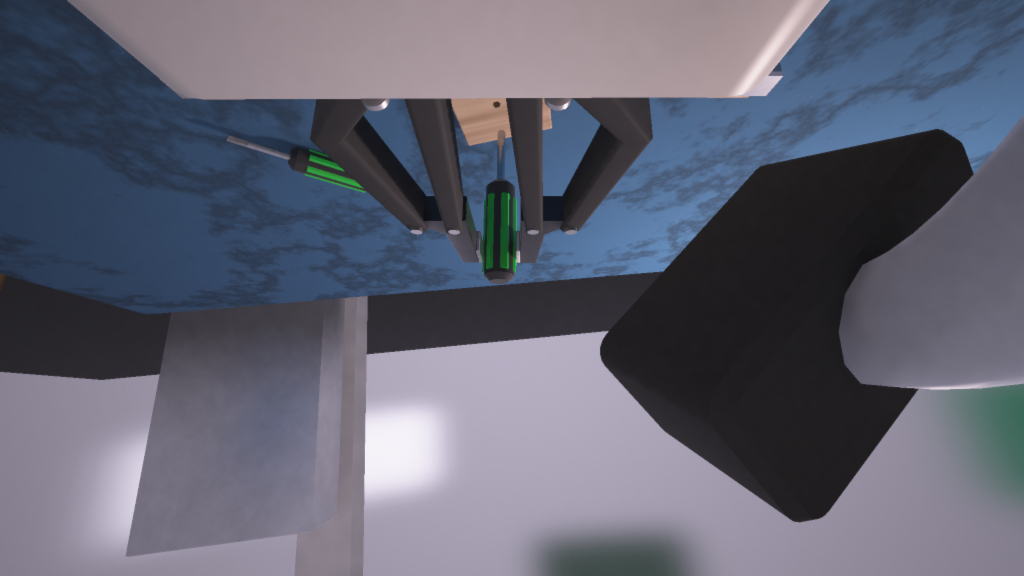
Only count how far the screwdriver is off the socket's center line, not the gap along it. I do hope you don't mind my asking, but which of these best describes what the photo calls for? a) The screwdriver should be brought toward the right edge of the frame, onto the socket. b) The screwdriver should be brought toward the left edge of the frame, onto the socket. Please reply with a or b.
b

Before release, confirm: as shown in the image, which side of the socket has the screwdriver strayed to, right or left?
Right

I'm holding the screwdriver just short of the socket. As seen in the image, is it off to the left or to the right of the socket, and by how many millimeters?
To the right, 1 mm

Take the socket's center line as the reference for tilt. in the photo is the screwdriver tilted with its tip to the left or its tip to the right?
right

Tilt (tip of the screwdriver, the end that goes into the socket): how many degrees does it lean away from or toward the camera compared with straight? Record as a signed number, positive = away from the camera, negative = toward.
-3.7°

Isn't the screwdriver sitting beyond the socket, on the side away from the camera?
Yes

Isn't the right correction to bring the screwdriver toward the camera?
Yes

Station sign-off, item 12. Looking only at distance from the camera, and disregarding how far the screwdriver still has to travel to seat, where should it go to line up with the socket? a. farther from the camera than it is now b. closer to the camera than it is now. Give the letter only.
b
